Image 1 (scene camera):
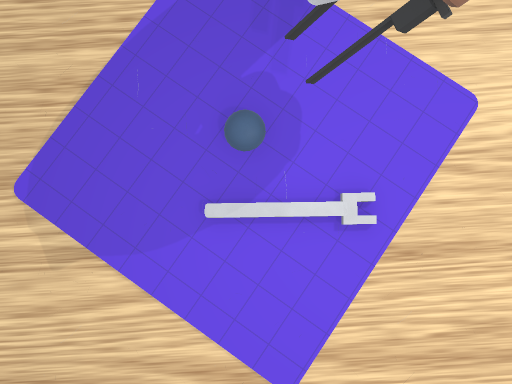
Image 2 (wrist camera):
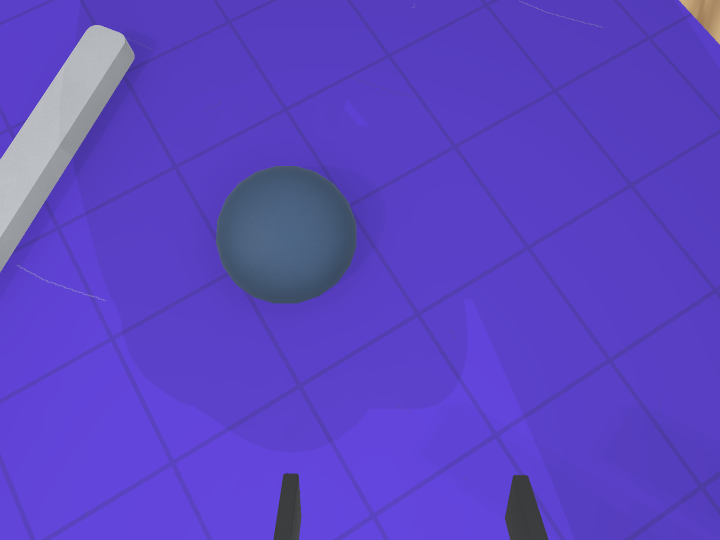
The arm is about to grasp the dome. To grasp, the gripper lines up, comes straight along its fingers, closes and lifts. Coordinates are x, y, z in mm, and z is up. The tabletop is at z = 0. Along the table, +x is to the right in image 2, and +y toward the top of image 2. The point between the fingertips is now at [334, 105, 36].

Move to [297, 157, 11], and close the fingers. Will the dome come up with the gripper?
No

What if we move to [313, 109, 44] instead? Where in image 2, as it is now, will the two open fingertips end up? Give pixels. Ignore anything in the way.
[194, 475] and [412, 476]

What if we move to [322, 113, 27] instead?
[253, 452] and [443, 454]
